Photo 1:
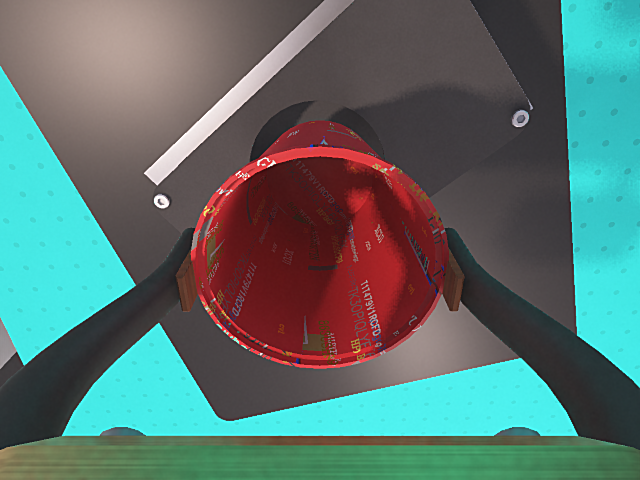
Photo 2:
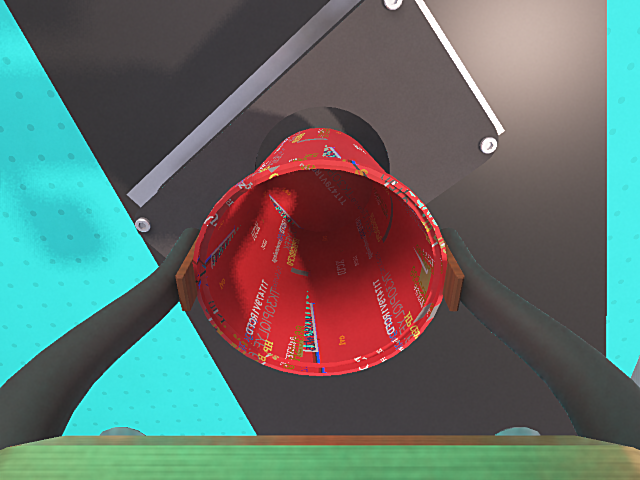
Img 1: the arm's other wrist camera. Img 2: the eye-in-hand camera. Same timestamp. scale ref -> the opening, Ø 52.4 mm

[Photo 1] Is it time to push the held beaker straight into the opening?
Yes. It's lined up and straight, so push it straight in.

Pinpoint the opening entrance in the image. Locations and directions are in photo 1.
[317, 171]

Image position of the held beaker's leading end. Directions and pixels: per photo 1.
[319, 176]

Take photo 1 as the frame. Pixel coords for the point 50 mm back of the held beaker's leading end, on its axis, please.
[319, 239]

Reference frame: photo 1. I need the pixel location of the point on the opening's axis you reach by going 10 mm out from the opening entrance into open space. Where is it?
[316, 179]

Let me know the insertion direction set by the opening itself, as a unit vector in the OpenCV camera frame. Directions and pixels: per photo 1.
[0.01, -0.46, 0.89]

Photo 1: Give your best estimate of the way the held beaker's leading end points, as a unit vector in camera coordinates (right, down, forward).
[0.00, -0.46, 0.89]

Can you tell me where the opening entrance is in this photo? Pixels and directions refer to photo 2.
[322, 176]

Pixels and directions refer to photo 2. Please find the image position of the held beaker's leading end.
[320, 183]

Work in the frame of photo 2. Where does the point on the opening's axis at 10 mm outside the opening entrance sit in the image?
[323, 185]

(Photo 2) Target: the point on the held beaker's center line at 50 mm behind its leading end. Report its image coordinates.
[320, 248]

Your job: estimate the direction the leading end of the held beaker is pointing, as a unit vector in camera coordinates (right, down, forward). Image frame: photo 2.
[0.00, -0.46, 0.89]

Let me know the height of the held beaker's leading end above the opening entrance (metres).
0.007 m

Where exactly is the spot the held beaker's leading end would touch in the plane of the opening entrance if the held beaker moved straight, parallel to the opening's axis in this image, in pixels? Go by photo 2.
[319, 176]

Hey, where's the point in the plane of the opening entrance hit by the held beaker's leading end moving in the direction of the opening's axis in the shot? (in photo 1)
[320, 170]
